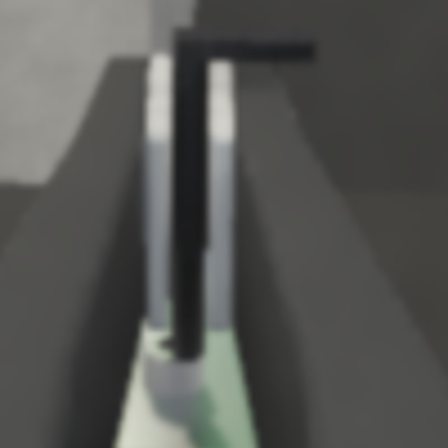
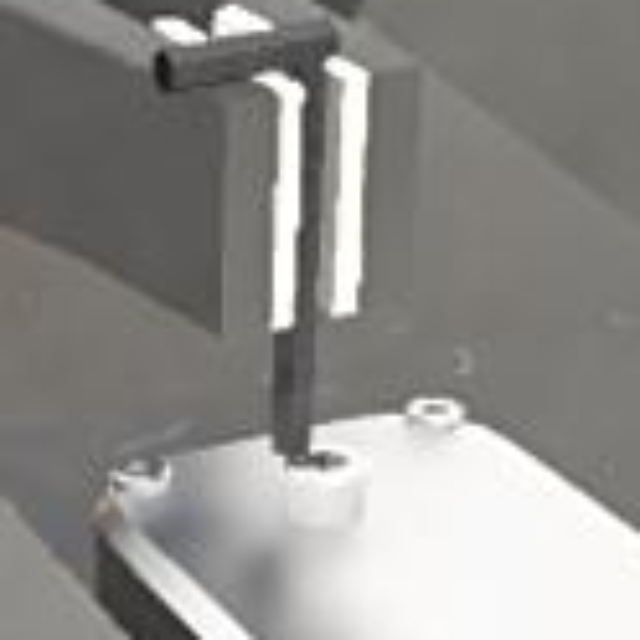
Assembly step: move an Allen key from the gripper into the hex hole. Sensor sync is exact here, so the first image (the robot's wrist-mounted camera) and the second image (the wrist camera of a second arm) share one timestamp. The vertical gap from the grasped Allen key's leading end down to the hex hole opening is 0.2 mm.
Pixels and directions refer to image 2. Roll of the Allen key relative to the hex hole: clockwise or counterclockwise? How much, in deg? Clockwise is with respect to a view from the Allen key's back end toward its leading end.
Unclear from this view: probably between 3° clockwise and 42° counterclockwise. I'd look again from closer, or from another side.
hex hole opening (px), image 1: (172, 344)
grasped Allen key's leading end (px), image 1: (187, 356)
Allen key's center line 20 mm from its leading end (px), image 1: (189, 180)
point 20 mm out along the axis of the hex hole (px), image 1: (173, 170)
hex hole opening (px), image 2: (325, 460)
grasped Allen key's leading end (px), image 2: (290, 449)
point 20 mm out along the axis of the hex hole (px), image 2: (337, 228)
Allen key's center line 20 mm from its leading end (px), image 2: (299, 219)
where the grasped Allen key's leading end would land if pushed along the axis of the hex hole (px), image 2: (290, 451)
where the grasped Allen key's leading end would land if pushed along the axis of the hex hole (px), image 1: (187, 357)
